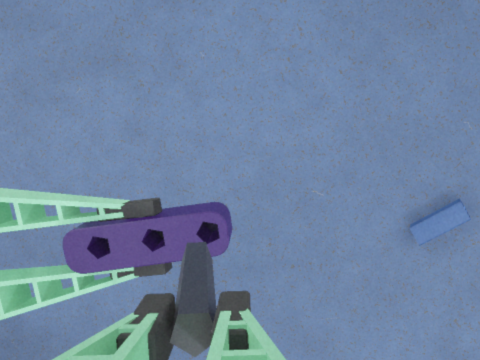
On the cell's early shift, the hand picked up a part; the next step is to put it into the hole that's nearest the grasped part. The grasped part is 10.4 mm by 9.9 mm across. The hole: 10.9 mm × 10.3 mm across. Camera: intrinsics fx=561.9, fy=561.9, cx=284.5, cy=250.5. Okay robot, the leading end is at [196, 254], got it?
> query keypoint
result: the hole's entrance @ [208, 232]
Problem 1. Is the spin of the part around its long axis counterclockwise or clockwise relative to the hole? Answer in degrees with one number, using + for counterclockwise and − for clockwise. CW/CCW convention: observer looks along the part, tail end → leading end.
11
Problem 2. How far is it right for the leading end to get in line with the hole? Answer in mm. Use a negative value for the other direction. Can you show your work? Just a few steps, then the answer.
Leading end at [196, 254], hole at [208, 232]
Gap along the axis ≈ 61.5 mm
Pushed straight in, it lands at [211, 223]
Its miss has a component of 2.9 px right
Scale that way ≈ 2.21 px/mm
Offset = 2.9 / 2.21 = 1.3 mm
Final answer: -1.3
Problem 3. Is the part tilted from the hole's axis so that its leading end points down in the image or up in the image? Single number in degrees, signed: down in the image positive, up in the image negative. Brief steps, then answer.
Leading end at [196, 254]
50 mm back along its center line: [195, 295]
If it were straight, that would be at [176, 298]
The difference has a component of 2.3 px up in the image
At about 3.68 px/mm, that's 2.3 / 3.68 = 0.6 mm
Its tail end leans asin(0.6 / 50) = 1° that way, so its leading end points down in the image
Final answer: 1
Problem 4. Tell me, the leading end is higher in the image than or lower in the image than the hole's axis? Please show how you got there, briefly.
Leading end at [196, 254], hole at [208, 232]
Gap along the axis ≈ 61.5 mm
Pushed straight in, it lands at [211, 223]
Its miss has a component of 8.7 px up in the image
Scale that way ≈ 2.17 px/mm
Offset = 8.7 / 2.17 = 4.0 mm
Final answer: higher
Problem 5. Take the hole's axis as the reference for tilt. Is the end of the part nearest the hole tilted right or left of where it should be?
left
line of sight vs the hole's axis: 12 degrees
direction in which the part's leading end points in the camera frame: [-0.14, -0.21, 0.97]
